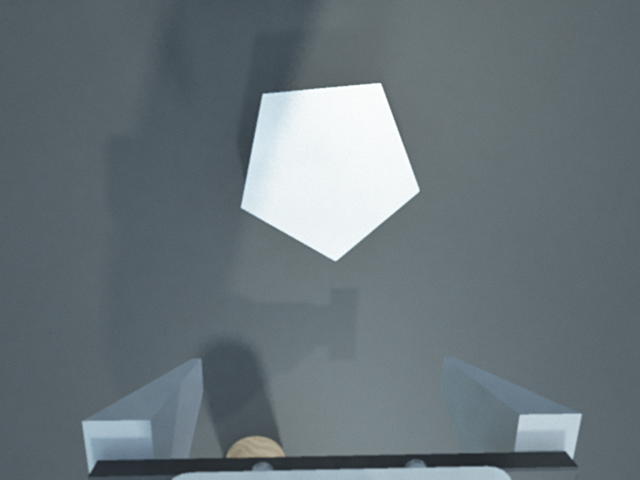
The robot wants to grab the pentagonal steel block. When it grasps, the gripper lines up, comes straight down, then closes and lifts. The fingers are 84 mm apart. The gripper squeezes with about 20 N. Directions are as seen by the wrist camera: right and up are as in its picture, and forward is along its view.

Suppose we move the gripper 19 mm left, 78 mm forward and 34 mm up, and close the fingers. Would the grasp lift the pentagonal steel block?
No

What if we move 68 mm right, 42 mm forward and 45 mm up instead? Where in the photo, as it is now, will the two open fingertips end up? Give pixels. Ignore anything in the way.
(383, 243) and (569, 244)

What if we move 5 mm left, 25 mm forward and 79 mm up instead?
(205, 158) and (413, 161)

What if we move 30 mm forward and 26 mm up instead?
(220, 289) and (423, 289)
